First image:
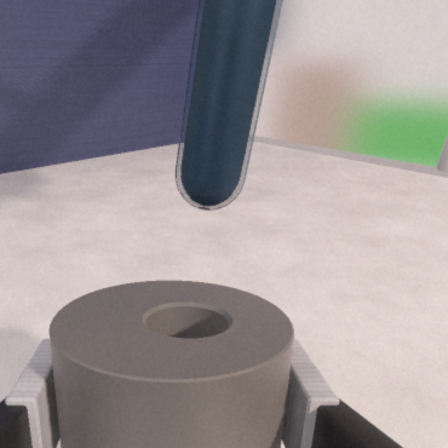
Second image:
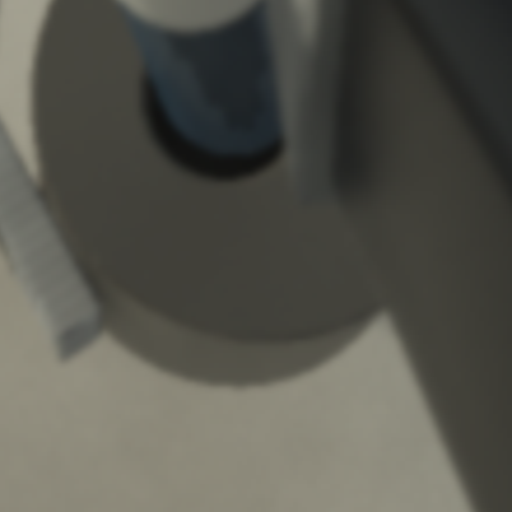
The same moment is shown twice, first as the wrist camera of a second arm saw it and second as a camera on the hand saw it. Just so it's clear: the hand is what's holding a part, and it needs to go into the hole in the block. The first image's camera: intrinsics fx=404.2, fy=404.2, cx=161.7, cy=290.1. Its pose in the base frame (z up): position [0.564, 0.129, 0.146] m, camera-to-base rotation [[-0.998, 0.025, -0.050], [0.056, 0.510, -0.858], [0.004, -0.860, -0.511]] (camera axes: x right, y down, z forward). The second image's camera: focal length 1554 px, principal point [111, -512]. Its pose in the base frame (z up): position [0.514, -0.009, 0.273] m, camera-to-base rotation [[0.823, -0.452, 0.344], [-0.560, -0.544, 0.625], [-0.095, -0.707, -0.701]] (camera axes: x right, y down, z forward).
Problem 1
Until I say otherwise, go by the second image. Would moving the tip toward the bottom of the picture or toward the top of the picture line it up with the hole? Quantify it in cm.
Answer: Up, 0.58 cm

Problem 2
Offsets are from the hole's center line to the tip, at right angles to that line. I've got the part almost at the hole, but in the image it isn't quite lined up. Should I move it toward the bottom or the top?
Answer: top

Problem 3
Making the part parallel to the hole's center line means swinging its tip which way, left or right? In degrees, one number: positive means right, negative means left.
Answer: -9

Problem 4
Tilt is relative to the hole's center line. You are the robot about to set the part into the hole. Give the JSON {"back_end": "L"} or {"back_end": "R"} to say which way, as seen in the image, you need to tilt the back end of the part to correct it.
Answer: {"back_end": "R"}

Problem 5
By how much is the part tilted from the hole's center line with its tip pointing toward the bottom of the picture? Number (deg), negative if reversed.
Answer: 1
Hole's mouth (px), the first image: [187, 318]
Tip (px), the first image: [204, 208]
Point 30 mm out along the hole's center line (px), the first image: [190, 174]
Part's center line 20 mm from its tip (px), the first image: [222, 104]
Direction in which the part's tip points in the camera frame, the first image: [-0.13, 0.90, 0.42]
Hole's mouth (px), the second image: [223, 96]
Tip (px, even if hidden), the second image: [237, 95]
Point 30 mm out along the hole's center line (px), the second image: [244, 16]
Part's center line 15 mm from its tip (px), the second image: [223, 50]
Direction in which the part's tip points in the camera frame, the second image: [0.15, 0.59, 0.79]
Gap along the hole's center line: 2.28 cm
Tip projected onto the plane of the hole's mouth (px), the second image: [222, 149]
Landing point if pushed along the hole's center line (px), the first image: [200, 310]
